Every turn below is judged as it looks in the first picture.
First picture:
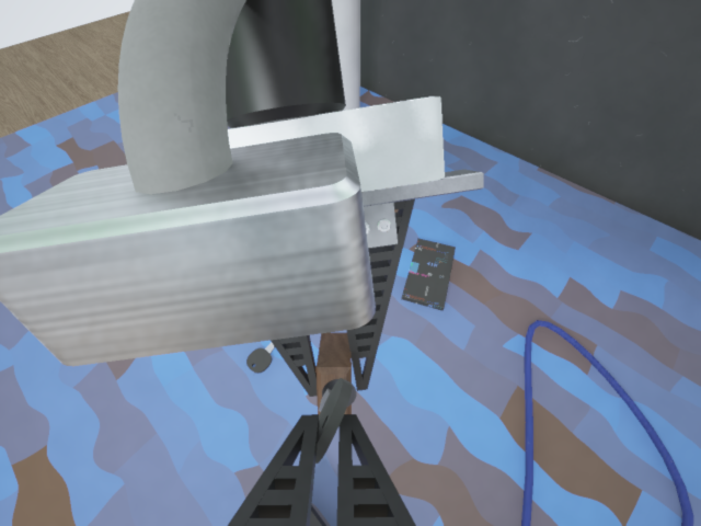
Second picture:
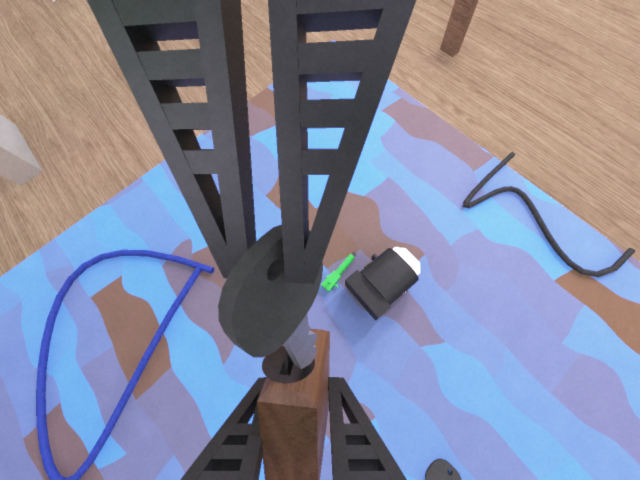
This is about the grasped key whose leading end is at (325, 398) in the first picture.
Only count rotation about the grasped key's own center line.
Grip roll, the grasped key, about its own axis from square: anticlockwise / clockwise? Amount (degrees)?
27° clockwise
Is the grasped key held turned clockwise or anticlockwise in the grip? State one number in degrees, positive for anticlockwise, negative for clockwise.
-27
